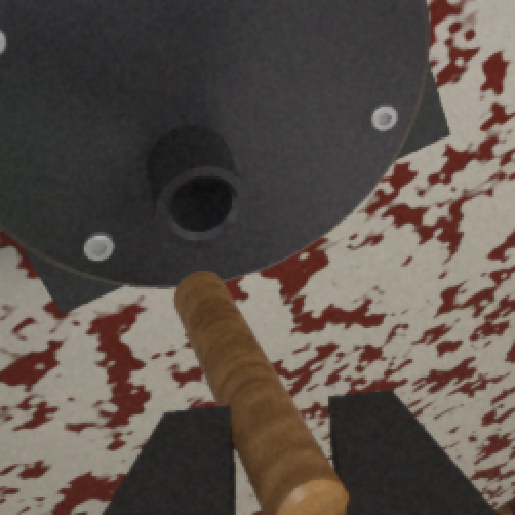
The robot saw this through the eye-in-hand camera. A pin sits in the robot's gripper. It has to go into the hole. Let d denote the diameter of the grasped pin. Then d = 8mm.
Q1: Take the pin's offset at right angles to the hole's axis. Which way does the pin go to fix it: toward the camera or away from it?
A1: Toward the camera, 13 mm.
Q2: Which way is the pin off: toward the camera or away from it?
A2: Away from the camera, 13 mm.
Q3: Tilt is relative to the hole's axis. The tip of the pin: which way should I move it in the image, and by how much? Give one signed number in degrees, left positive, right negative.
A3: -7°
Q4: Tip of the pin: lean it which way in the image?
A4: Right
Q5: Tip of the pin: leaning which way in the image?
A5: Left
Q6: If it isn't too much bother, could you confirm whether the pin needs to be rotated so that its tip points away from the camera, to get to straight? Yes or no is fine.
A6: No
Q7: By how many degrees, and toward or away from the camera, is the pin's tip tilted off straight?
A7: 10 degrees, away from the camera.
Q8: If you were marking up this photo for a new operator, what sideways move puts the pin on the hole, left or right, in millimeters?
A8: Right, 4 mm
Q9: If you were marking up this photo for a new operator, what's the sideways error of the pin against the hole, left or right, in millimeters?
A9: Left, 4 mm
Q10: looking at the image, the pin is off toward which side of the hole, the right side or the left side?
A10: the left side
